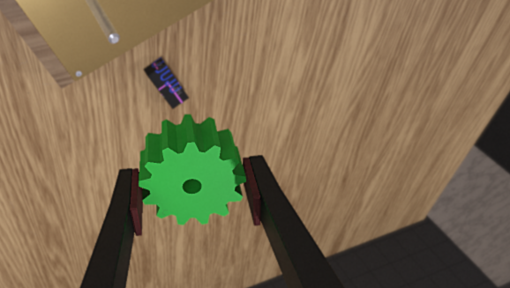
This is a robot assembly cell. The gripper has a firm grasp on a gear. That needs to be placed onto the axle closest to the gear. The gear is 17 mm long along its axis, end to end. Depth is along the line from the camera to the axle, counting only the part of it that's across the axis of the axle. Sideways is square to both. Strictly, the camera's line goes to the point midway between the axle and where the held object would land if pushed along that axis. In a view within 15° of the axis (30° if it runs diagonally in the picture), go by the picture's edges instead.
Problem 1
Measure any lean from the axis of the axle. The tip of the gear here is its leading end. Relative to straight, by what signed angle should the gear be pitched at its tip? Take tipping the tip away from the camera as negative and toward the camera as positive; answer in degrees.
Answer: +20°

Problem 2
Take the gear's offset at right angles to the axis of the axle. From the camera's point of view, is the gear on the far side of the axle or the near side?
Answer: The near side

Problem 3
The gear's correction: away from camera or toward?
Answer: Away from the camera.

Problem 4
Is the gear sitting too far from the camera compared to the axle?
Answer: No

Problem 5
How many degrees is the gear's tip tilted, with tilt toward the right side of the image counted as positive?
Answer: 14°
